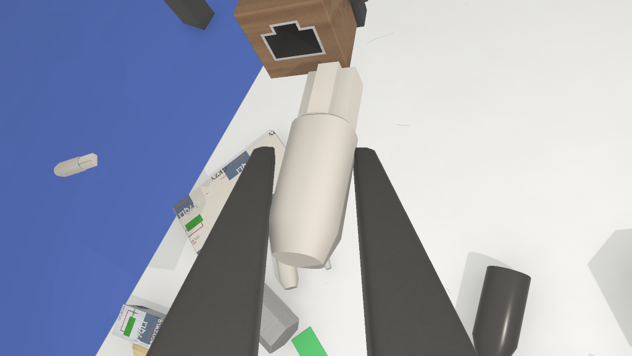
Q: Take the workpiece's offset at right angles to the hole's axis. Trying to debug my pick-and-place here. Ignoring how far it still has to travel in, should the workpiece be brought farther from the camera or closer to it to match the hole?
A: Closer
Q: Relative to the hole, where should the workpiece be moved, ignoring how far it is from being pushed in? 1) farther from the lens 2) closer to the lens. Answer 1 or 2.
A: 2
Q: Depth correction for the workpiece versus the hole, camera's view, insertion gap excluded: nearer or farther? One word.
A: nearer
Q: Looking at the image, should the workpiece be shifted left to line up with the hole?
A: Yes
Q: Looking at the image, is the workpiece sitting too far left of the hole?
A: No
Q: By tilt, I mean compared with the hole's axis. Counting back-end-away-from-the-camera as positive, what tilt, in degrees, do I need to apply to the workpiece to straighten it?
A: -3 degrees
